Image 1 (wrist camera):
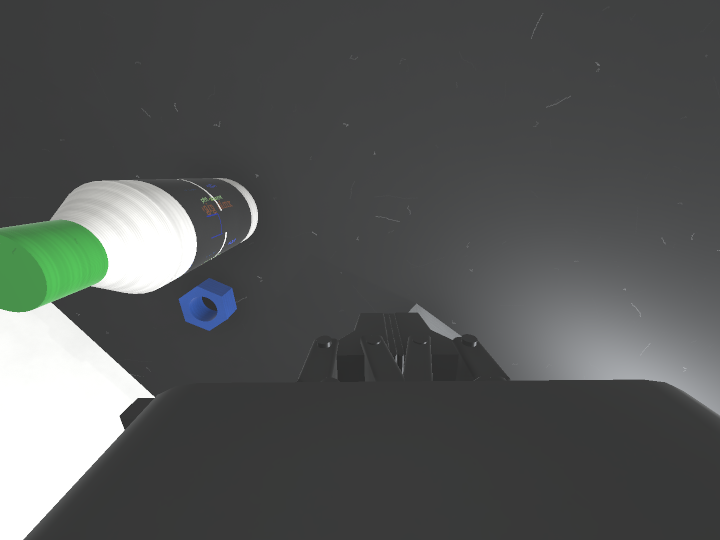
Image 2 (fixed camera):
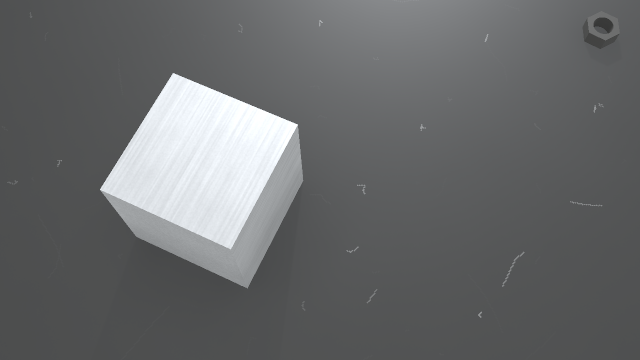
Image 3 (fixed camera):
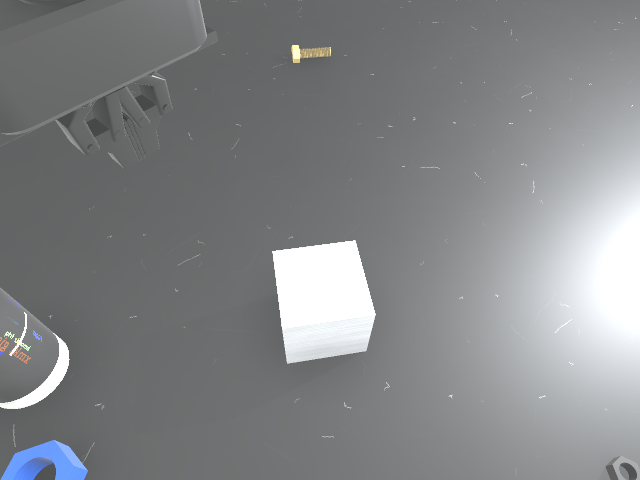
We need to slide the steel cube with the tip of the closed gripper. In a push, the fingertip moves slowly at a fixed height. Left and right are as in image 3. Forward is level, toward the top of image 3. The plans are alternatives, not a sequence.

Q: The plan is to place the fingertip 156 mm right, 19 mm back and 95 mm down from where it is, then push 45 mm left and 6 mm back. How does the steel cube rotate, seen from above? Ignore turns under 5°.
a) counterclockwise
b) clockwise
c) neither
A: a

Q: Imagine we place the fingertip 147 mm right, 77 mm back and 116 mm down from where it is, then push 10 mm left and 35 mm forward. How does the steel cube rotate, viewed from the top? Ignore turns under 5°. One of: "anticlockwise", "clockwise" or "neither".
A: anticlockwise

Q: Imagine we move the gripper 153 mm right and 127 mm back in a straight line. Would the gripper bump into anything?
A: No

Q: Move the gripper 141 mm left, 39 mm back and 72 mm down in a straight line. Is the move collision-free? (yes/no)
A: no
